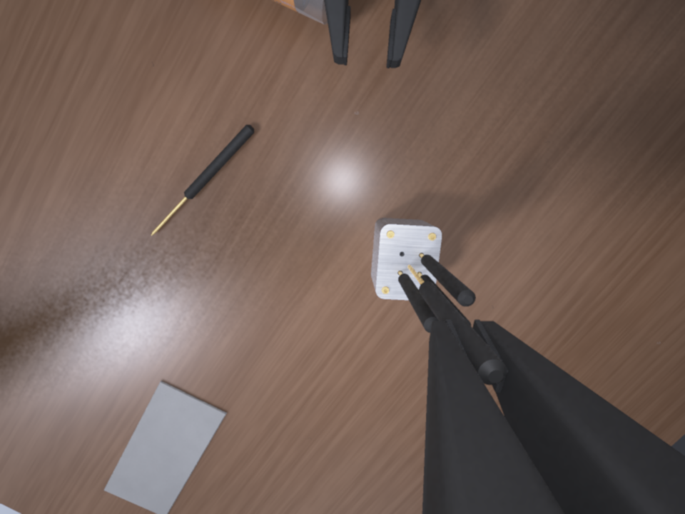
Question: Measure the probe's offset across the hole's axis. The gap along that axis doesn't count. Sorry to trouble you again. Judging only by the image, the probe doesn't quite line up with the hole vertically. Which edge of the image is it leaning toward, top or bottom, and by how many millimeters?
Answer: Bottom, 1 mm
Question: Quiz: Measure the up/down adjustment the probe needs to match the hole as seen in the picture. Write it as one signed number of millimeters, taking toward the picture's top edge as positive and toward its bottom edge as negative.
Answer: +1 mm
